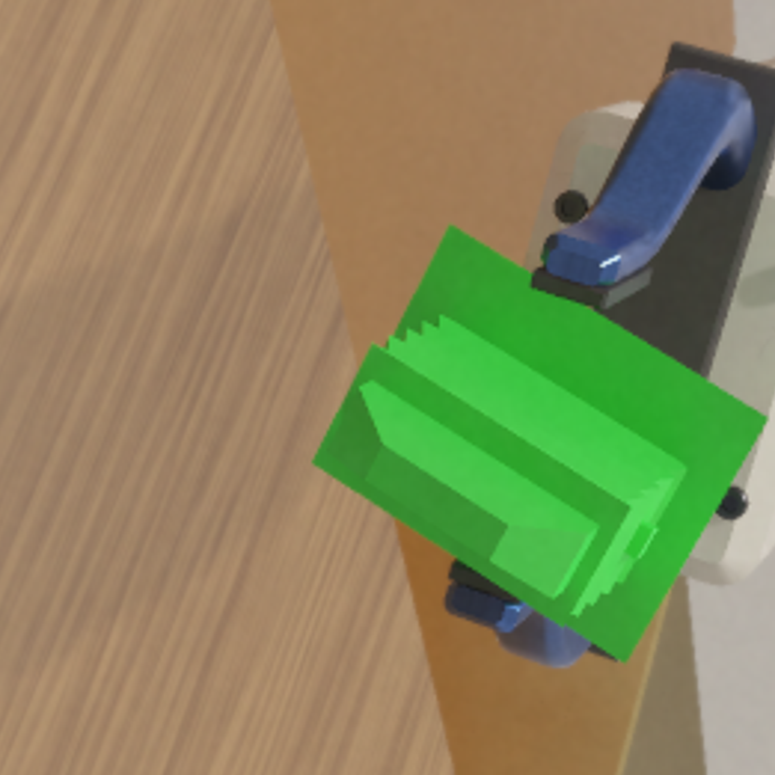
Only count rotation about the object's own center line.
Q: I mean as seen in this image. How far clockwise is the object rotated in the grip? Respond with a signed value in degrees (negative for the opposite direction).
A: +13
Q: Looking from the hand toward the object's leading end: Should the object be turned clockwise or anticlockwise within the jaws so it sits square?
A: clockwise
